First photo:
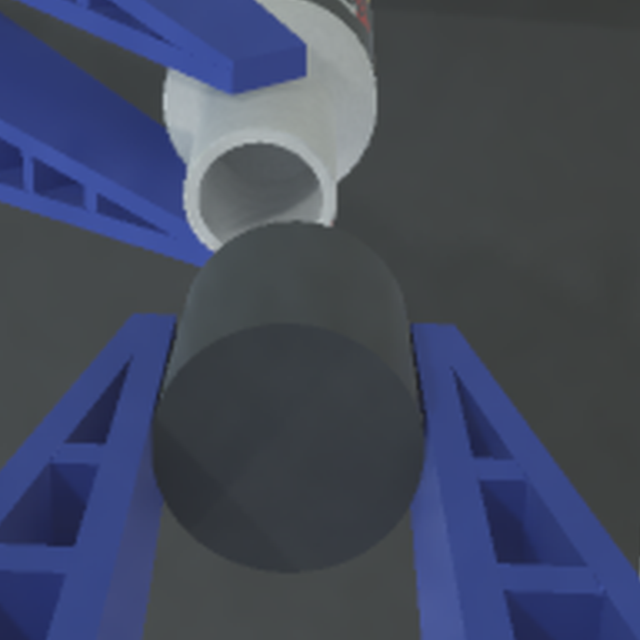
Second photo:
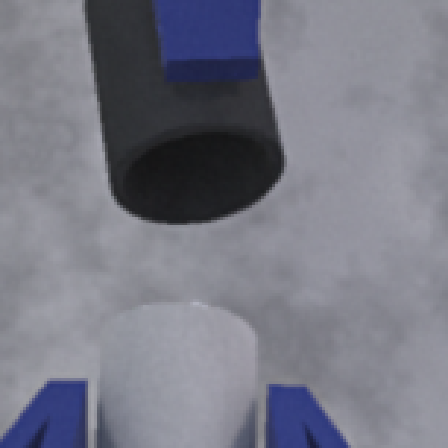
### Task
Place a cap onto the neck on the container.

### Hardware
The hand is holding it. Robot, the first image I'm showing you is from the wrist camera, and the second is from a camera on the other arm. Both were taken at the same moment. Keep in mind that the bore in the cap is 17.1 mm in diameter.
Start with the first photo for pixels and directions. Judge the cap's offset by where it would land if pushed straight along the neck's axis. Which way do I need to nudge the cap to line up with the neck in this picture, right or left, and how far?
Left, 4.1 mm

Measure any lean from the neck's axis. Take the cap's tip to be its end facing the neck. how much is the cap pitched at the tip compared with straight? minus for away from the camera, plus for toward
-10°

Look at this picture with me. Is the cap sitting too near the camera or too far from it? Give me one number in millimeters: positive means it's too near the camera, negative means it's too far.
-1.6 mm

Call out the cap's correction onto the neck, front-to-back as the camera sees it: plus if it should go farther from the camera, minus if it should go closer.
-1.6 mm

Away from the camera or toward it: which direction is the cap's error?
Away from the camera.
